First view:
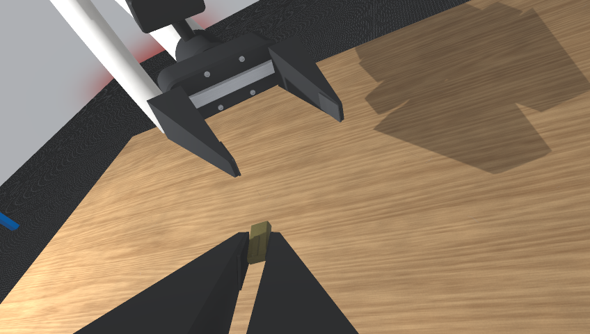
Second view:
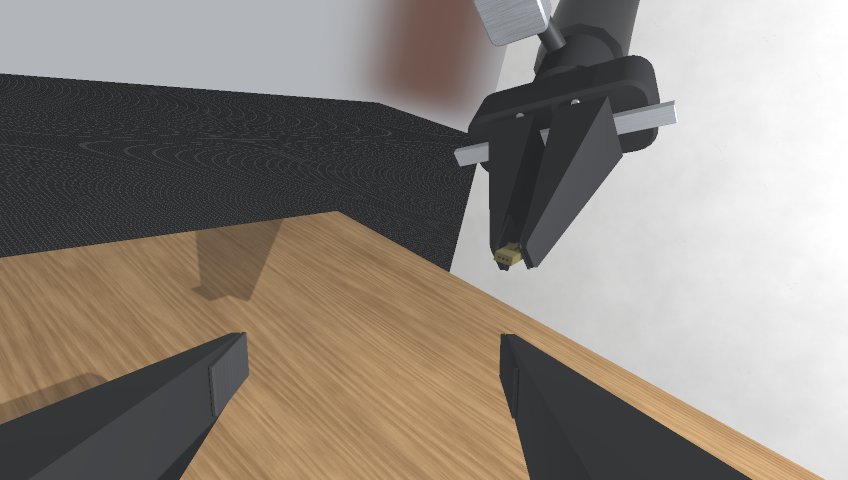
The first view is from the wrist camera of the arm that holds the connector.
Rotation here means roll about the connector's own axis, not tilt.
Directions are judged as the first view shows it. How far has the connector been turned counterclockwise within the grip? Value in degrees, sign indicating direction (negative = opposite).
24
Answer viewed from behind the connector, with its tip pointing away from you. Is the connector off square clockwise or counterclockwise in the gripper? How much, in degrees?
Counterclockwise, 24 degrees
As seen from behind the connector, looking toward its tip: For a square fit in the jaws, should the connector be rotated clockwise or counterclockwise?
Clockwise
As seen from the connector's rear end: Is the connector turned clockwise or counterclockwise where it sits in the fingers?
Counterclockwise
